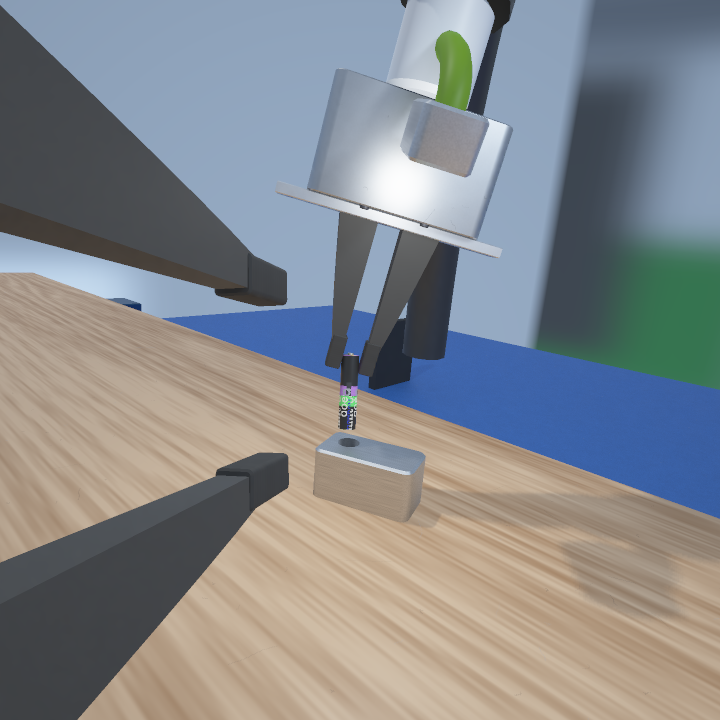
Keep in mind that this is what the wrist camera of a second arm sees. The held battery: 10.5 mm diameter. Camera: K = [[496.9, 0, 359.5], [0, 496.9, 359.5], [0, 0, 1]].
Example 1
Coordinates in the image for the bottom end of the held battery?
[346, 428]
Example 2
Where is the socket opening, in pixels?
[348, 442]
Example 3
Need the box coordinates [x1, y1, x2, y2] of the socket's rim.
[337, 438, 359, 447]
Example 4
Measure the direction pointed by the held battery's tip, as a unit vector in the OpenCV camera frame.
[-0.05, 1.00, 0.00]
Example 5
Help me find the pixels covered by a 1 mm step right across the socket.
1.7
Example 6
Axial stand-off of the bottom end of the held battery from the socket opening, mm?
9 mm
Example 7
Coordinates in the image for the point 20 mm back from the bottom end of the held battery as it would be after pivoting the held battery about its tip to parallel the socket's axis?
[349, 397]
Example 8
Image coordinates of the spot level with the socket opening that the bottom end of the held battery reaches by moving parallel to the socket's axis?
[345, 442]
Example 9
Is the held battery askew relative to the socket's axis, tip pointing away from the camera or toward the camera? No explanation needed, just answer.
toward
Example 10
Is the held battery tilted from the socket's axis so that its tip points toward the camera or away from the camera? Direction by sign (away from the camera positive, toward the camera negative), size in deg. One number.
-14.5
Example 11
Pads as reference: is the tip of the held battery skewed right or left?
right
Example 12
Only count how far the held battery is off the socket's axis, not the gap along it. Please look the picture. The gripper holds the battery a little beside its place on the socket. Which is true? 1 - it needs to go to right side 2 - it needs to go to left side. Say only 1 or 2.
1
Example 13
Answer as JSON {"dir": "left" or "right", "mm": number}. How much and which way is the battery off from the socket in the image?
{"dir": "left", "mm": 2}
